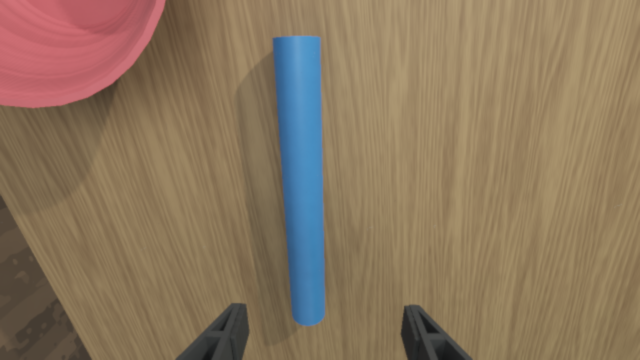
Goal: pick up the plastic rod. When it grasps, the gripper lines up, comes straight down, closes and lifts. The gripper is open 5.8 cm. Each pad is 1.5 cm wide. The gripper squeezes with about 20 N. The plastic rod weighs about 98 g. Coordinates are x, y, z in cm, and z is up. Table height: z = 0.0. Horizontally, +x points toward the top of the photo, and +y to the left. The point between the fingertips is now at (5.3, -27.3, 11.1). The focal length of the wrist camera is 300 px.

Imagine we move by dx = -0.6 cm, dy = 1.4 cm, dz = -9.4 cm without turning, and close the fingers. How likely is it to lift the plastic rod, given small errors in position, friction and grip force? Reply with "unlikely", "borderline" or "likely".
borderline

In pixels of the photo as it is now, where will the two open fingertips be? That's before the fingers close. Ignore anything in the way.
(261, 214) and (347, 214)

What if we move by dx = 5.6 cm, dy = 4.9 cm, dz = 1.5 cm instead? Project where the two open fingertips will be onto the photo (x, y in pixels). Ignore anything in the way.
(31, 199) and (248, 200)

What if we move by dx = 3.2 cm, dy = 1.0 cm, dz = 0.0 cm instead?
(211, 245) and (382, 246)

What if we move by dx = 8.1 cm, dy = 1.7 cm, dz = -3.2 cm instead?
(203, 86) and (356, 86)

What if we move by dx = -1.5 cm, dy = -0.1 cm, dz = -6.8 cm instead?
(278, 248) and (374, 248)

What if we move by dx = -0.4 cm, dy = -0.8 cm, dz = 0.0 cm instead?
(269, 326) and (421, 328)

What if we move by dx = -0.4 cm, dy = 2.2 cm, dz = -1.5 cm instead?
(206, 297) and (340, 299)

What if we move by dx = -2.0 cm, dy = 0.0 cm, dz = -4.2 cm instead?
(270, 282) and (379, 283)
